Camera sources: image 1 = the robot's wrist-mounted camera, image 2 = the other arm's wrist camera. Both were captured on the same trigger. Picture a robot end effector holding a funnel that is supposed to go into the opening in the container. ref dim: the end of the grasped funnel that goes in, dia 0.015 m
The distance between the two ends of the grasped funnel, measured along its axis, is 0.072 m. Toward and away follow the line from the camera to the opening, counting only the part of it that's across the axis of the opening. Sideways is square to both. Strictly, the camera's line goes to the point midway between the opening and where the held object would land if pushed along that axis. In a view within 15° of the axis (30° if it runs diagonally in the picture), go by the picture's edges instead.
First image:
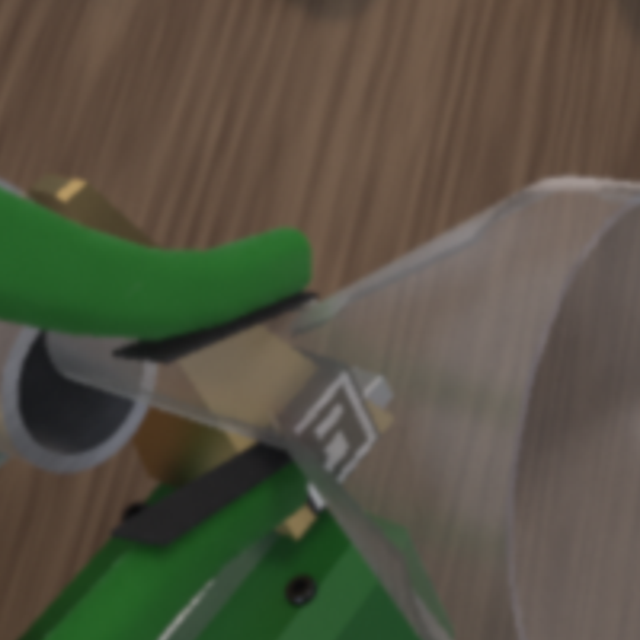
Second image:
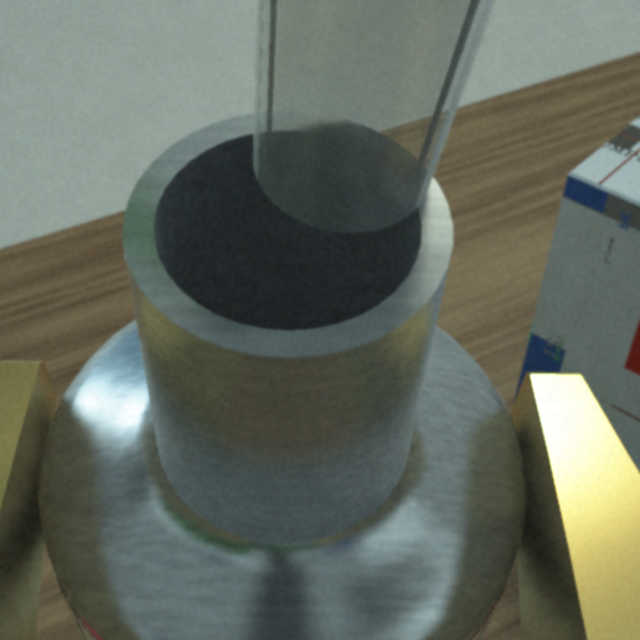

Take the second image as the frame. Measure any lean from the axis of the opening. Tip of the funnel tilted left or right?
Left
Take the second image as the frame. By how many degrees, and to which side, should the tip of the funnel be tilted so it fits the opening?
4.1° to the right
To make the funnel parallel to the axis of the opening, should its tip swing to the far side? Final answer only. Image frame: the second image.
no
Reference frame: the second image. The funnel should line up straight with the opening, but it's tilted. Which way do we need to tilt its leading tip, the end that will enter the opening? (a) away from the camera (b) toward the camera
b
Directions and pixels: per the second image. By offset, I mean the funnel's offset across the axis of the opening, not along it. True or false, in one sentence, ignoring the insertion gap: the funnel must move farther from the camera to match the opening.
False, it must not move farther from the camera.
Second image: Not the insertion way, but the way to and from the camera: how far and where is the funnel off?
5.0 mm too far from the camera
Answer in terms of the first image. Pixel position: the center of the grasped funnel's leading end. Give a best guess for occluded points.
[88, 327]
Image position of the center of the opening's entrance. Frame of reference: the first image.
[82, 379]
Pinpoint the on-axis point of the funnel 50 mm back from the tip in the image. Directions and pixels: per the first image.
[442, 405]
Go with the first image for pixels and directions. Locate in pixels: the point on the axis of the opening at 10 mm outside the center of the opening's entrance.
[136, 396]
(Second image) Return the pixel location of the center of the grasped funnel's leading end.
[342, 163]
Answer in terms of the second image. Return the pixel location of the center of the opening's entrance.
[287, 222]
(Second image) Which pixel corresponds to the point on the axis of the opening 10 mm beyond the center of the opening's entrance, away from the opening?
[290, 104]
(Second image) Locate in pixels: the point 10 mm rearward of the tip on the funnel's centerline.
[363, 47]
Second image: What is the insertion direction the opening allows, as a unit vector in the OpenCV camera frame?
[-0.01, 0.59, 0.81]
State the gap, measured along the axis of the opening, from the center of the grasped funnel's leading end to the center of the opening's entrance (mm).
0.6 mm
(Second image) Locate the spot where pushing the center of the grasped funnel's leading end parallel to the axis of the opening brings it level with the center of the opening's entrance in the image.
[341, 170]
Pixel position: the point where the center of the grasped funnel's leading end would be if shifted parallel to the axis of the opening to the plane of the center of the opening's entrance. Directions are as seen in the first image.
[85, 326]
